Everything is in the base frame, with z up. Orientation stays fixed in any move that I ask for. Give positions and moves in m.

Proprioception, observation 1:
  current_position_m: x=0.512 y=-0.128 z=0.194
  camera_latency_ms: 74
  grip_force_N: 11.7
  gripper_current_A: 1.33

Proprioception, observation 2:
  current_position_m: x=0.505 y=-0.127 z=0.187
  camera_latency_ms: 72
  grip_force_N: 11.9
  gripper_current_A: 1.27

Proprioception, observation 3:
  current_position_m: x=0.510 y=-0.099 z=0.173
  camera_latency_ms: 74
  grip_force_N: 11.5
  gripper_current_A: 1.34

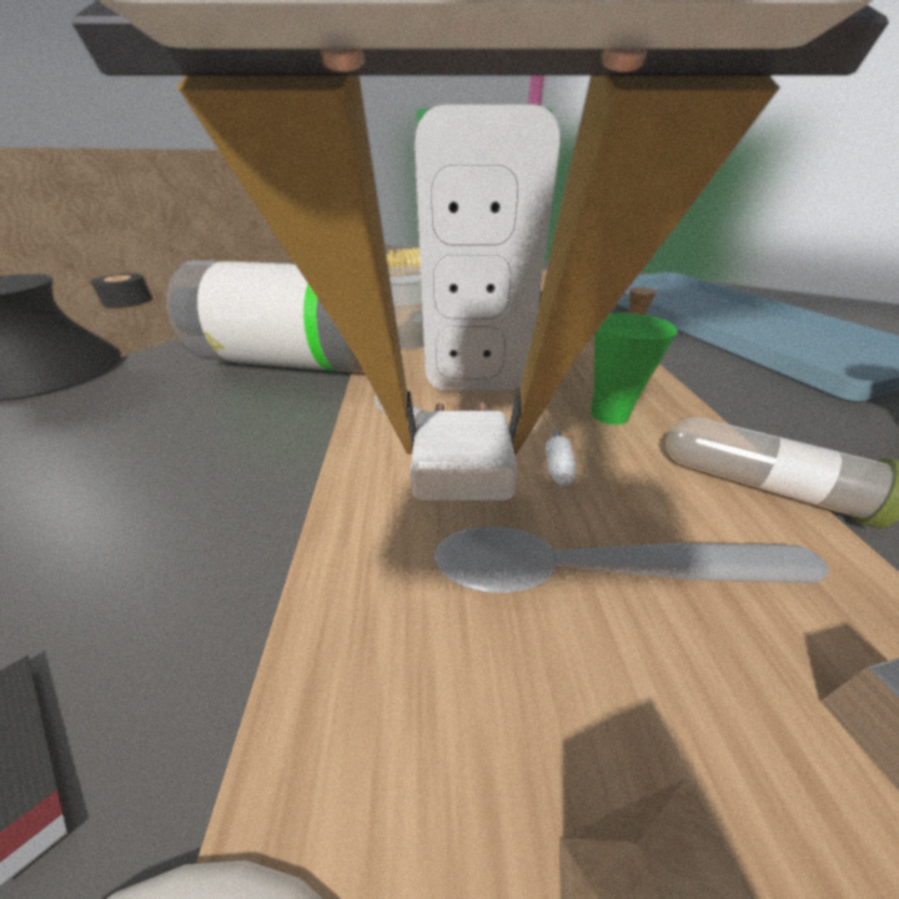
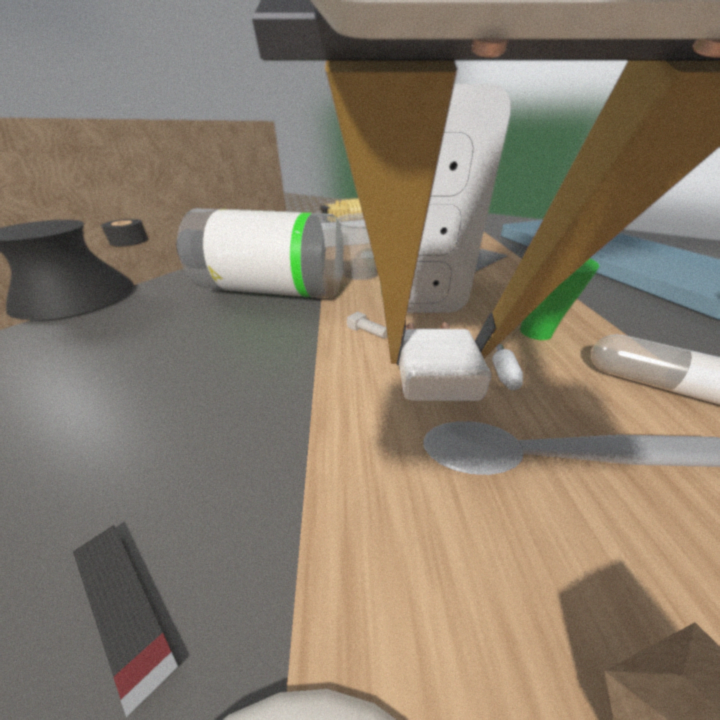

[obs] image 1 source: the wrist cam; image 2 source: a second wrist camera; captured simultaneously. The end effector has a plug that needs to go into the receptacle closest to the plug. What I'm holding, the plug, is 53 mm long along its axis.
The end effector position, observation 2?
x=0.505 y=-0.127 z=0.187

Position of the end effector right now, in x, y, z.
x=0.510 y=-0.099 z=0.173
